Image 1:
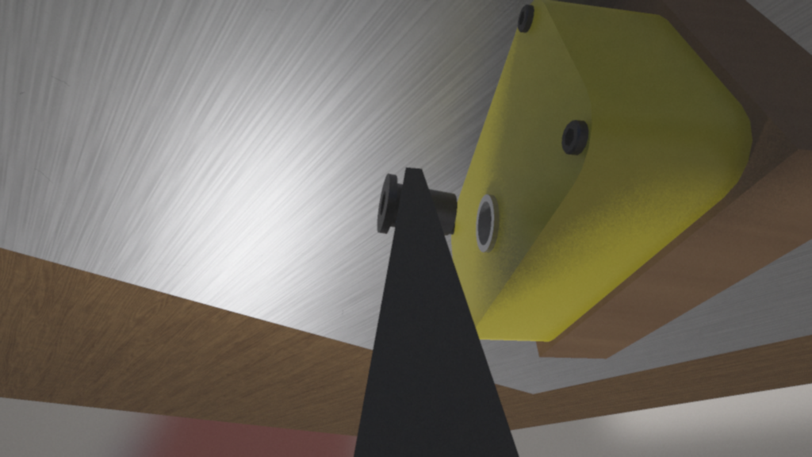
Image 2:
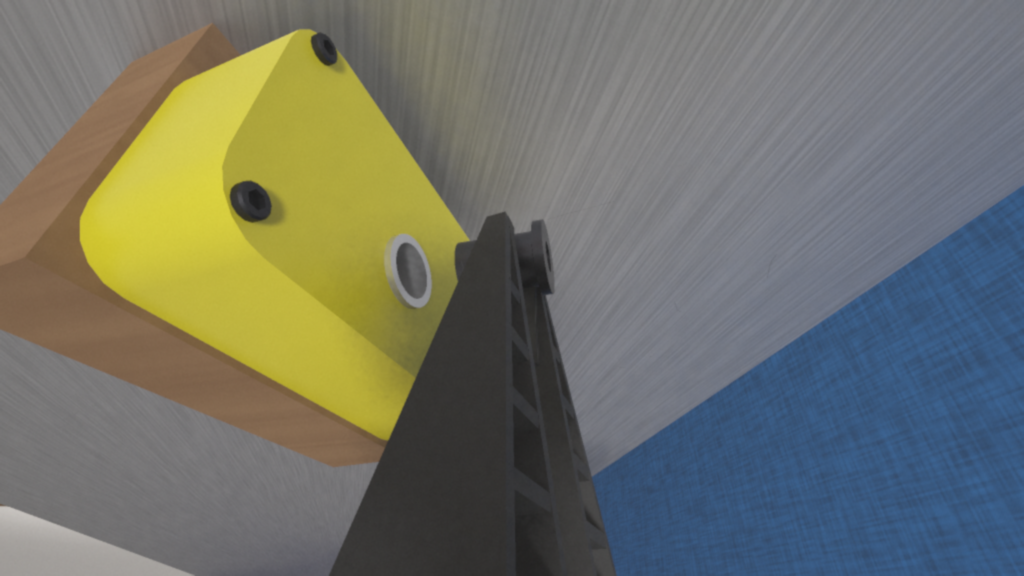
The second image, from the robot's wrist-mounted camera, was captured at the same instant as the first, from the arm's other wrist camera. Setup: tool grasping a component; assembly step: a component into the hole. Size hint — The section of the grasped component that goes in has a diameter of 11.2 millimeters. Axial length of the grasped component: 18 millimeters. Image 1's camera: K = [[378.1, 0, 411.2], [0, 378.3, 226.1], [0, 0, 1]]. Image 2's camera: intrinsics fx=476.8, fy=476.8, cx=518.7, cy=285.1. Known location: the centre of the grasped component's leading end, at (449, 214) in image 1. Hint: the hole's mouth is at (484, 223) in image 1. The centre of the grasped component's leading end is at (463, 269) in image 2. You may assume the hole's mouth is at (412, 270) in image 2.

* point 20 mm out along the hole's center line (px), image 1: (410, 218)
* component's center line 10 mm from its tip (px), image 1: (412, 208)
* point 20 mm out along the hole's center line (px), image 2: (501, 248)
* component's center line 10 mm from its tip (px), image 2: (510, 262)
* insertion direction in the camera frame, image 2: [-0.94, 0.21, 0.29]
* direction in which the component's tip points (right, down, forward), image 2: [-0.98, 0.14, 0.17]
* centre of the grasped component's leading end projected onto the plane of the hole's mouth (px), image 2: (419, 279)
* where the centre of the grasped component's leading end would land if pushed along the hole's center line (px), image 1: (487, 217)
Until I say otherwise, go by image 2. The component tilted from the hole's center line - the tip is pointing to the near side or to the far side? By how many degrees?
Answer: near side, 6.5°
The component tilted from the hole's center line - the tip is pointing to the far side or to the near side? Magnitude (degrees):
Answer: near side, 6.5°
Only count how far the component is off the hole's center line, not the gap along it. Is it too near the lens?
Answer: No
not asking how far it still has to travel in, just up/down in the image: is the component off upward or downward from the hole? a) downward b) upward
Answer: a
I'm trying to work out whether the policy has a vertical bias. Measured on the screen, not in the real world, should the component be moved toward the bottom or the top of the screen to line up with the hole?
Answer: Top
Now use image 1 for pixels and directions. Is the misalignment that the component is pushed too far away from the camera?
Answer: No
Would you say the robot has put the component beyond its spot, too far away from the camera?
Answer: No
